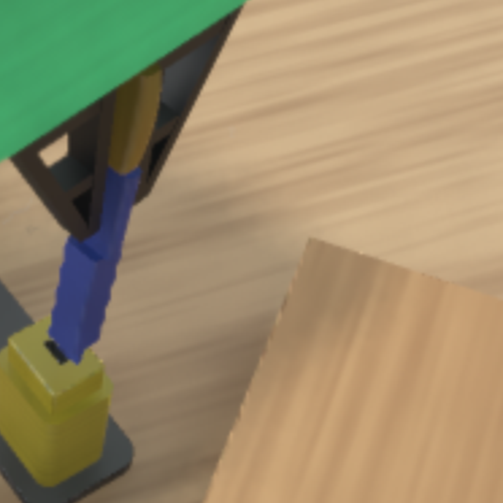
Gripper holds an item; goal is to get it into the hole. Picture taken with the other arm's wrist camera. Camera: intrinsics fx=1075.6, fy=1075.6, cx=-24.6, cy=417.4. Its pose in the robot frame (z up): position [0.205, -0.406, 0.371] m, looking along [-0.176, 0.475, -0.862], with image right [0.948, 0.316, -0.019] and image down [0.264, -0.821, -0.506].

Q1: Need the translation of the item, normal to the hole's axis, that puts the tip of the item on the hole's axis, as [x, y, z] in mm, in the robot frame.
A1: [-3.0, 3.3, 0.0]

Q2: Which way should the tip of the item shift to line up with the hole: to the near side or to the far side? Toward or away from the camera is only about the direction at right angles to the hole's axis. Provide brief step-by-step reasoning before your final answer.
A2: Tip at (69, 355), hole at (56, 351)
Gap along the axis ≈ 5.0 mm
Pushed straight in, it lands at (67, 371)
Its miss has a component of 18.6 px to the near side
Scale that way ≈ 4.83 px/mm
Offset = 18.6 / 4.83 = 3.9 mm
Final answer: far side

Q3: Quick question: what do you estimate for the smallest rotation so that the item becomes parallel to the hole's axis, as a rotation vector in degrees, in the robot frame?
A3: [4, -4, 0]

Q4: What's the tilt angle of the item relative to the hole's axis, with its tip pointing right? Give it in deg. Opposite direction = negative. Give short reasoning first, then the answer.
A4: Tip at (69, 355)
50 mm back along its center line: (121, 125)
If it were straight, that would be at (91, 137)
The difference has a component of 29.0 px right
At about 7.83 px/mm, that's 29.0 / 7.83 = 3.7 mm
Its back end leans asin(3.7 / 50) = 4° that way, so its tip points left
Final answer: -4

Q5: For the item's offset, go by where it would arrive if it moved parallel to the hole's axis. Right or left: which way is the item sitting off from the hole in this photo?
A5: right

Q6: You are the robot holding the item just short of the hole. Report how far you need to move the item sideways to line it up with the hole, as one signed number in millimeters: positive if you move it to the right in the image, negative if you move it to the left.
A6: -2.3 mm

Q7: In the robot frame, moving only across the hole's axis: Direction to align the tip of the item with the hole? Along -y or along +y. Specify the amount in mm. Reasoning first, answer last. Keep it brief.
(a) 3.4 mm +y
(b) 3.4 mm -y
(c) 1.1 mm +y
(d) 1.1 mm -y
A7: Move right ≈ -2.3 mm, along [0.98, 0.20, 0.00]
Move to the far side ≈ 3.9 mm, along [-0.20, 0.98, 0.00]
y: -2.3 × 0.2 + 3.9 × 0.98 = 3.4 mm
Final answer: a

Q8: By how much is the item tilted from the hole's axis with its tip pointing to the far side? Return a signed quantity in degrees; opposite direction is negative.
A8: -3

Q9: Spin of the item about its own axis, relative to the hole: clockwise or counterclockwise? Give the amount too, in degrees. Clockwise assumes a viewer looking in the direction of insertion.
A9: Hard to tell from this view: somewhere between 9° clockwise and 19° counterclockwise. A closer look or another angle would help.

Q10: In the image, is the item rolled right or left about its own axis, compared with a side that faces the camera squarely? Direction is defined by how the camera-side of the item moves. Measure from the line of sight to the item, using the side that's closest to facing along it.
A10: left

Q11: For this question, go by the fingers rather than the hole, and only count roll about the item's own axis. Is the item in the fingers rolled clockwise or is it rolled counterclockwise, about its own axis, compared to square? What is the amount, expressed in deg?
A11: Can't tell exactly from this view: somewhere between 2° clockwise and 27° counterclockwise. I'd look again from closer, or from another side.

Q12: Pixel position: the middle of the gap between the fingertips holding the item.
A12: (104, 209)

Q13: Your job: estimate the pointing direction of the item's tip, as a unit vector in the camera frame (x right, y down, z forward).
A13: [-0.06, 0.54, 0.84]
